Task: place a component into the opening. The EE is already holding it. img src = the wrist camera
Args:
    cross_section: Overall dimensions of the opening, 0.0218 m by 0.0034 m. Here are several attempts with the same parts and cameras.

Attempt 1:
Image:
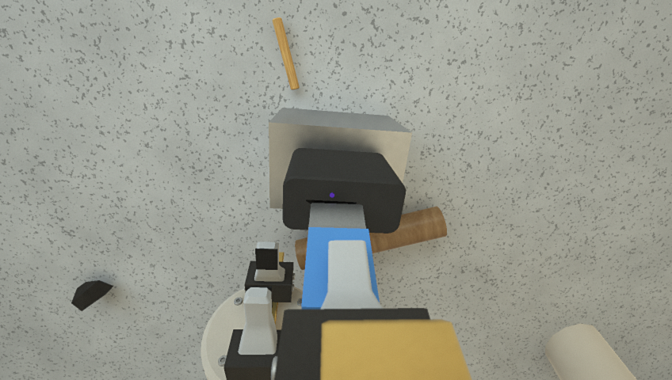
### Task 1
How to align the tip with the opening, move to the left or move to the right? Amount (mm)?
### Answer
Left, 2.2 mm

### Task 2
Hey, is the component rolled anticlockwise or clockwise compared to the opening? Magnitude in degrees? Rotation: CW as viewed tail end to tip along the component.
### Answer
Anticlockwise, 2°

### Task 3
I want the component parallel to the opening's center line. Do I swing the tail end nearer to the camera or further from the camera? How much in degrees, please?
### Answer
Nearer, 12°

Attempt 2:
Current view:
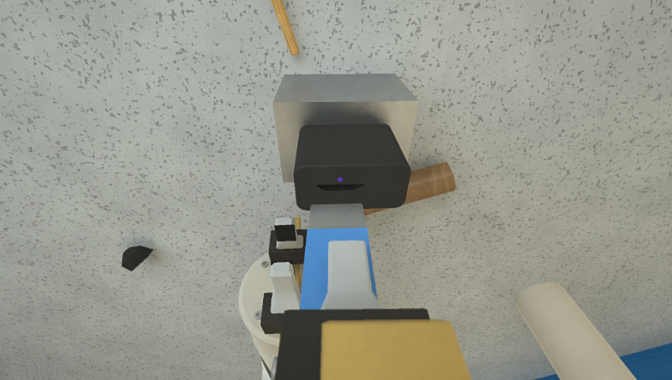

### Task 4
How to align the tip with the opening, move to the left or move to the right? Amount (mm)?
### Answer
Right, 2.2 mm

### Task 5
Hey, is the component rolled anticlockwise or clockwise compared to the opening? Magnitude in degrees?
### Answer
Anticlockwise, 1°

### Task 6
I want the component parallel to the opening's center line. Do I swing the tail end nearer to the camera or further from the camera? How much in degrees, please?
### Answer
0°

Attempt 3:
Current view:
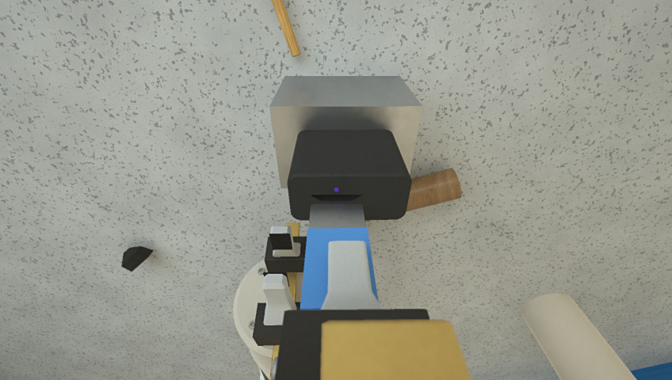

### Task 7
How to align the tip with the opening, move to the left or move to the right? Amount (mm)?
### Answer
0.0 mm

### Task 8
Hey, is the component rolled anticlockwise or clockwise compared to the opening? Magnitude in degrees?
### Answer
0°

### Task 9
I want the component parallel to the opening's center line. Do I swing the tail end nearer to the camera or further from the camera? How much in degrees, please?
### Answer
0°

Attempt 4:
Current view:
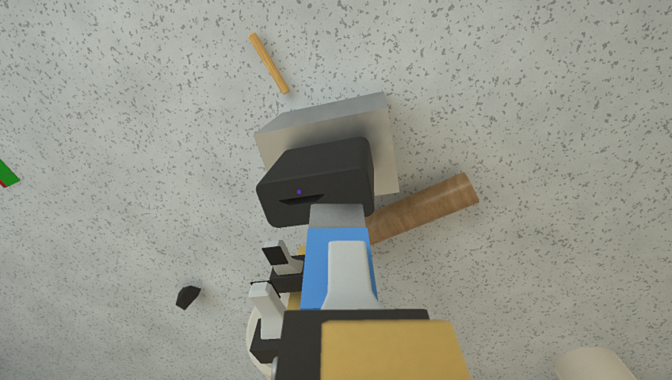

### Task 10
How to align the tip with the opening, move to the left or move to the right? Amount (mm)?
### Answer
Left, 15.1 mm

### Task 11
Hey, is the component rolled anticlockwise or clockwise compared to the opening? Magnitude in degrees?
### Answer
Clockwise, 13°

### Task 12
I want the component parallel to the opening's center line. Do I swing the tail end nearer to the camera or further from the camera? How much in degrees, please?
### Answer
Nearer, 6°

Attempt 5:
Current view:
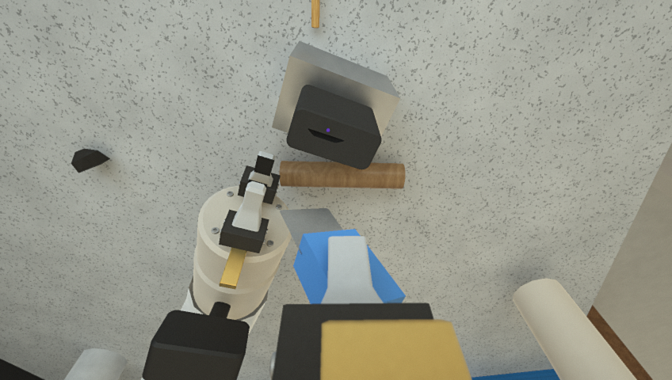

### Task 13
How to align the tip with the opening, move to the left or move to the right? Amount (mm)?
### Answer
Right, 6.7 mm

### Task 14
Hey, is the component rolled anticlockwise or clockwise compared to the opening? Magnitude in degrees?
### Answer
Anticlockwise, 2°

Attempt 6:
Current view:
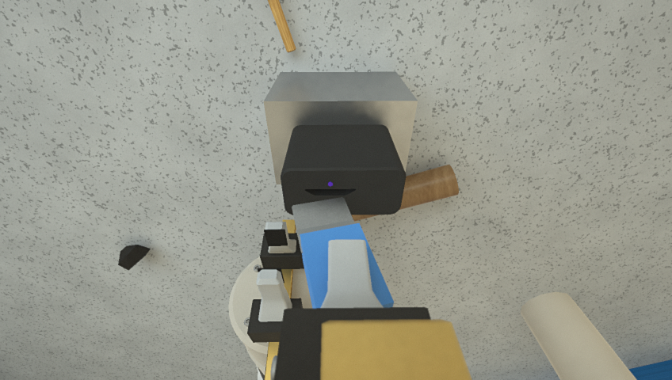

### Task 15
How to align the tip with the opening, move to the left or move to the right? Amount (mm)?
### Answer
Right, 5.0 mm

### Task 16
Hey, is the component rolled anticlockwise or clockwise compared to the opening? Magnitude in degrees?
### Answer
0°

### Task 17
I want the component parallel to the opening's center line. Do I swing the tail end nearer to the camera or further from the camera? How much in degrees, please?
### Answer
Nearer, 4°
